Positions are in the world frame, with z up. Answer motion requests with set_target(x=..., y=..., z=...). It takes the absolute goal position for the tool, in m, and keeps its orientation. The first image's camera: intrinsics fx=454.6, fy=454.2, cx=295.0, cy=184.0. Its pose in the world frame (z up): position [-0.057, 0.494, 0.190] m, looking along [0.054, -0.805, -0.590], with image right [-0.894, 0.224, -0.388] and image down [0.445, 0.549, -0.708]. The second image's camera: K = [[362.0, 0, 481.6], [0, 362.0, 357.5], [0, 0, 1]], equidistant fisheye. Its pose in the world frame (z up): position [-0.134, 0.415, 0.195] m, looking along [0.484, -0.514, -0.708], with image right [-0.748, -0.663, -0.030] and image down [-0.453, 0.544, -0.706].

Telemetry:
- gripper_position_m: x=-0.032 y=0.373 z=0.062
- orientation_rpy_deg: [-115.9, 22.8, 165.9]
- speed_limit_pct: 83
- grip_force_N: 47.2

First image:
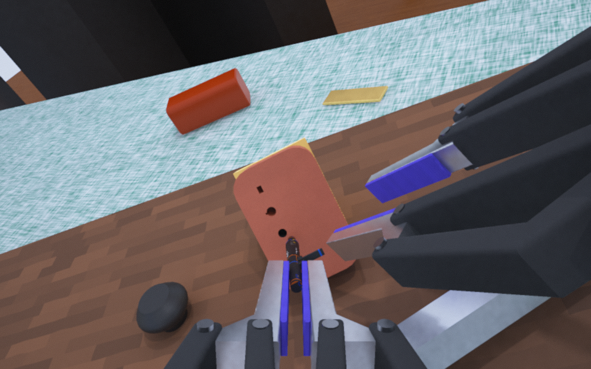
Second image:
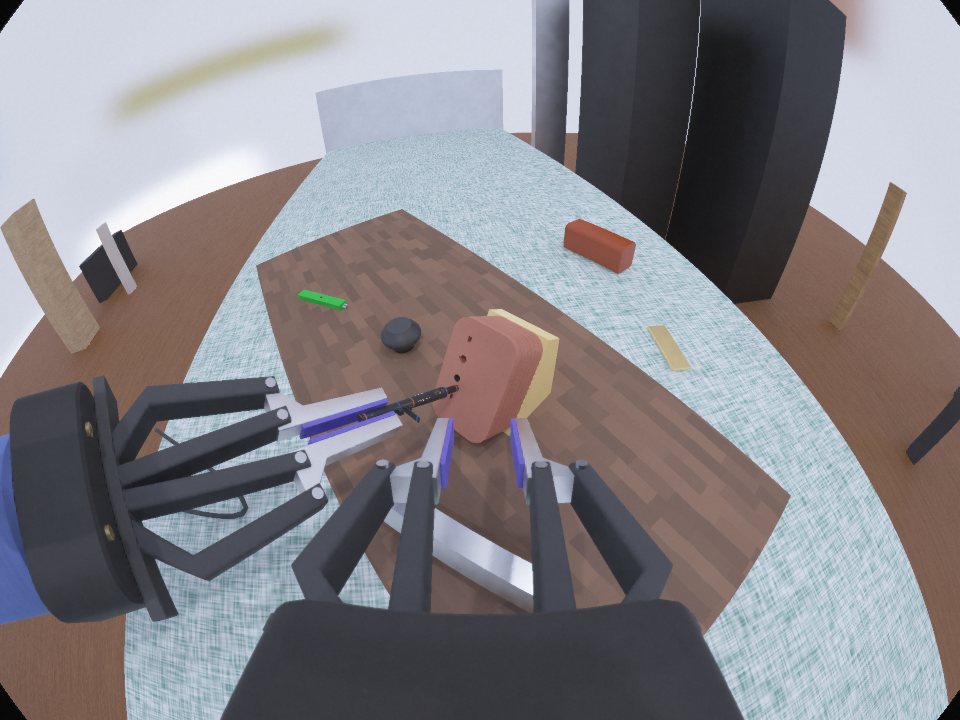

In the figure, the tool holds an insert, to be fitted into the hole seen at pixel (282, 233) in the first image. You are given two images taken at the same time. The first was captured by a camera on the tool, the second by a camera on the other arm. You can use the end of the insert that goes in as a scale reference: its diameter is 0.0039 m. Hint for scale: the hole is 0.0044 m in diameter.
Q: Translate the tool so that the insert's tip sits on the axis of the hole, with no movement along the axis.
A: set_target(x=-0.029, y=0.371, z=0.066)

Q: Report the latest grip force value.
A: 47.2 N
